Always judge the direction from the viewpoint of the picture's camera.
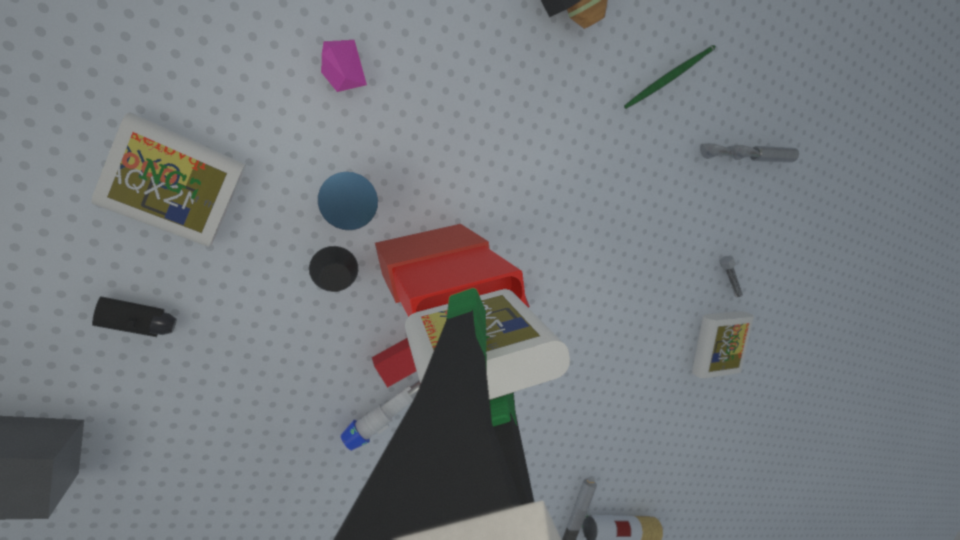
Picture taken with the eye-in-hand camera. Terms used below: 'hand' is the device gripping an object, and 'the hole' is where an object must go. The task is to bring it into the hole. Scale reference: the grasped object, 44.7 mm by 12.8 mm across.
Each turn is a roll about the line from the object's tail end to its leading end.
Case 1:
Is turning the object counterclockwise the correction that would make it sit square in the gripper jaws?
Yes
